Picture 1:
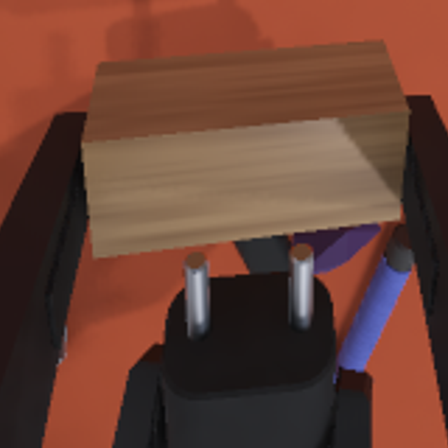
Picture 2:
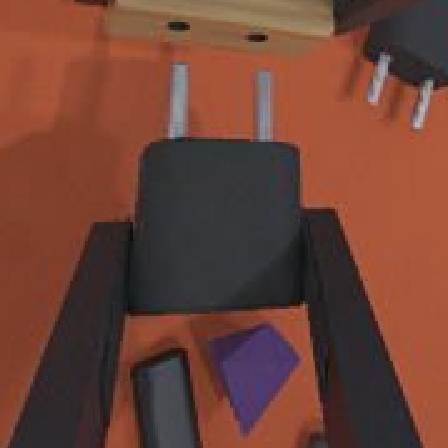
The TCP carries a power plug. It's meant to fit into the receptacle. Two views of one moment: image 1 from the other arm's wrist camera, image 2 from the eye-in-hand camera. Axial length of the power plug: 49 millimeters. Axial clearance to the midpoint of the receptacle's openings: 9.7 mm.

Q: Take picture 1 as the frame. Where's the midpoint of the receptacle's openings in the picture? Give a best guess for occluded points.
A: (244, 207)

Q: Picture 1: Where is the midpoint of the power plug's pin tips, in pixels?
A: (248, 256)

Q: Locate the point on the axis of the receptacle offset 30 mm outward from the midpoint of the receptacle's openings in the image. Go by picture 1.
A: (244, 324)

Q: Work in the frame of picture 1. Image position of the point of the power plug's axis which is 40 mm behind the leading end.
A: (251, 401)

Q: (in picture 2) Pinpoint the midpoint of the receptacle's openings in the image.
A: (218, 32)

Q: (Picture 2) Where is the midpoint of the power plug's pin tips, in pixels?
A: (222, 68)

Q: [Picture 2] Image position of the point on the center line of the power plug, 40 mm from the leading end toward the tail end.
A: (217, 260)

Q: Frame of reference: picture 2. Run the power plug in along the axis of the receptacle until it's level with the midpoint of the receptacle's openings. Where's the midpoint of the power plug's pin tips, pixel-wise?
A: (224, 29)

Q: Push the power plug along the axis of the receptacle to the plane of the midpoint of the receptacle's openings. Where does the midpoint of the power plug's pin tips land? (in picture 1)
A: (248, 215)

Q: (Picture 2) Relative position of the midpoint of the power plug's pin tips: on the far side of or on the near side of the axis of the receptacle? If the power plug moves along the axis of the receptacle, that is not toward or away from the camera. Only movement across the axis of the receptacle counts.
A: Near side

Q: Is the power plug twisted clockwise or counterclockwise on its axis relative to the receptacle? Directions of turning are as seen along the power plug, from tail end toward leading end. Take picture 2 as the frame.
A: Counterclockwise

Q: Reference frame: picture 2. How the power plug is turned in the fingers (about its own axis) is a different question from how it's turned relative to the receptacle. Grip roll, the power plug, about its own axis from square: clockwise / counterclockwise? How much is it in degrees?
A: Clockwise, 13.5°
